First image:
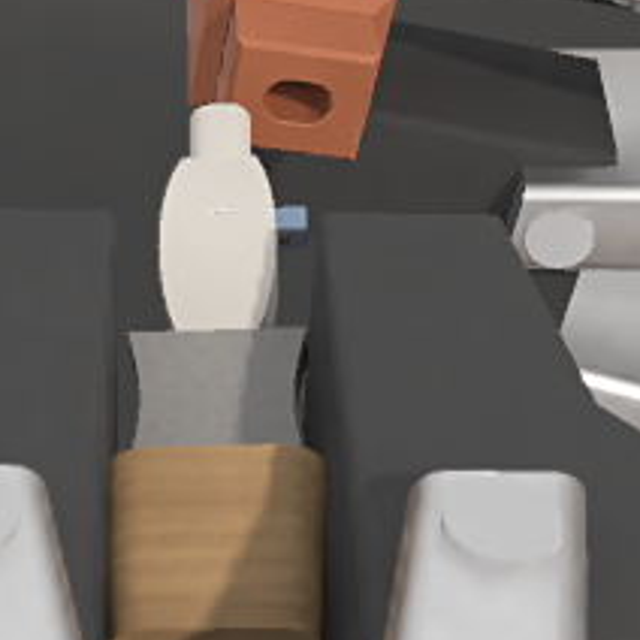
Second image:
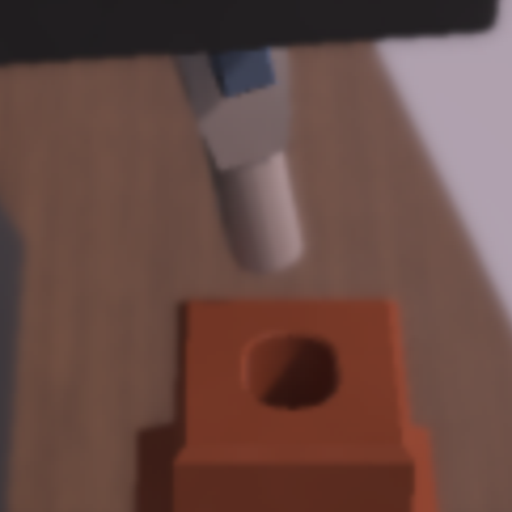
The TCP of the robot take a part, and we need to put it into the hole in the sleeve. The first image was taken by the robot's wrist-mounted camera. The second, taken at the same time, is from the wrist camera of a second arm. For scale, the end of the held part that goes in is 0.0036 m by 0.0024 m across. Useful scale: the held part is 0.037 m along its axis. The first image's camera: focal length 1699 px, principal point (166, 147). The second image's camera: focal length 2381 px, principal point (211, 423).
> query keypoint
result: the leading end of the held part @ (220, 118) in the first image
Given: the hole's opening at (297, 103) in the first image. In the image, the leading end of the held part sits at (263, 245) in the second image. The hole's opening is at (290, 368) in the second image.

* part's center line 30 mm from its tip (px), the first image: (217, 544)
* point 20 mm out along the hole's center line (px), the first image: (320, 302)
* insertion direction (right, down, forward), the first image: [0.01, -0.53, 0.85]
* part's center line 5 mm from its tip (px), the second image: (235, 118)
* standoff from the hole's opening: 1.7 mm
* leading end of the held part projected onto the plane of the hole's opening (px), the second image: (263, 286)
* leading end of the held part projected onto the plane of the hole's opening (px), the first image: (219, 104)

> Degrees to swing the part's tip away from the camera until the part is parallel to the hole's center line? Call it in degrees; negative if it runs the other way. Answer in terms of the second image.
-0.8

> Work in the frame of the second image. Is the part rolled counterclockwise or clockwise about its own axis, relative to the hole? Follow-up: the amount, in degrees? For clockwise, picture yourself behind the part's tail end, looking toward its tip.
counterclockwise, 13.0 degrees

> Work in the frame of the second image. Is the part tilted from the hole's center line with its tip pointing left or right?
right

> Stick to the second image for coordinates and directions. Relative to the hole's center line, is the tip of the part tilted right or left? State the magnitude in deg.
right, 11.0 degrees

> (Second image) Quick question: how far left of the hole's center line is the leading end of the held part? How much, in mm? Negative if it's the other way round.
1.0

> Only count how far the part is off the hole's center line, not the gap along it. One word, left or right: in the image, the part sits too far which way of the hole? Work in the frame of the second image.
left

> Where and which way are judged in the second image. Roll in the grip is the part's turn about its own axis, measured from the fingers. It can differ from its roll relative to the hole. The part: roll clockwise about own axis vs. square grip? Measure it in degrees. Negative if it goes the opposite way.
-5.0

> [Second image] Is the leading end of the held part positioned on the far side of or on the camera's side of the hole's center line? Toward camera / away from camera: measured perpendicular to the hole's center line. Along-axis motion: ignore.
far side

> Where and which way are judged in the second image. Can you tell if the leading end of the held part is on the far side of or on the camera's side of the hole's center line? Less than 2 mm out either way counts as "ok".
far side

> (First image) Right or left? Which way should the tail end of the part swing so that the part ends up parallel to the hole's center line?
right
